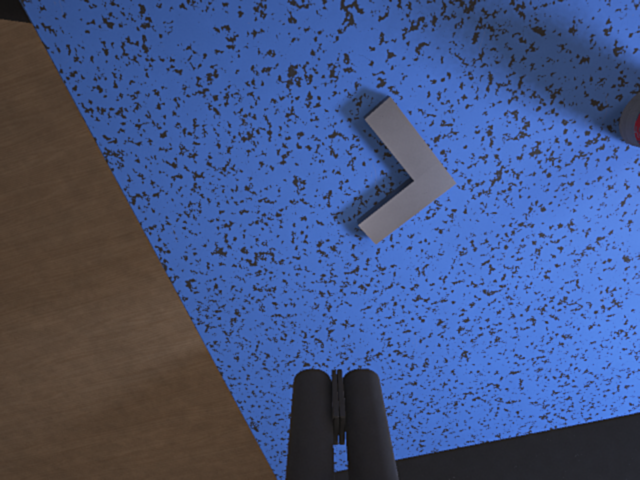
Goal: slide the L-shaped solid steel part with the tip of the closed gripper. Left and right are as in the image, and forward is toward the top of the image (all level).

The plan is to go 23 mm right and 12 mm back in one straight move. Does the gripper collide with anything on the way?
No
